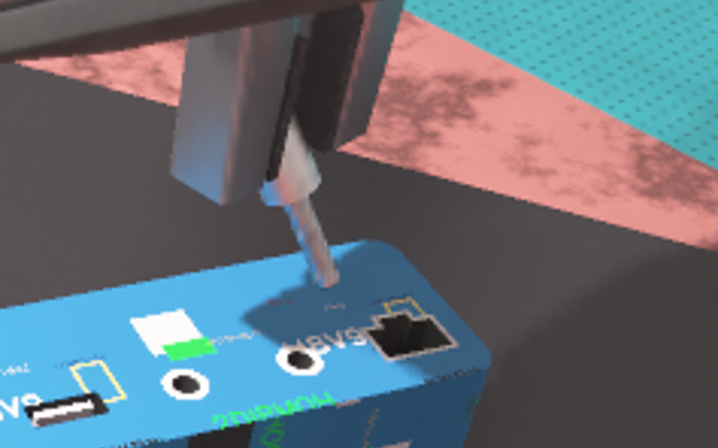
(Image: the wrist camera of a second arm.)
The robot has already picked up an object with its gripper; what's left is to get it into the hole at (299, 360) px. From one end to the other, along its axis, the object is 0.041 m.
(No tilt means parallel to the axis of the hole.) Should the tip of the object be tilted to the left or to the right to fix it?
The tip should be tilted to the left.
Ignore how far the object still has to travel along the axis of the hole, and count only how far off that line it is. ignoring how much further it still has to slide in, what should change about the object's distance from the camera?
make it closer
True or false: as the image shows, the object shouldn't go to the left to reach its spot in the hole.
False
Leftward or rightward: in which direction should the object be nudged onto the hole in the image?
Leftward
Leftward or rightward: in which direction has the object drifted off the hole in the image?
Rightward
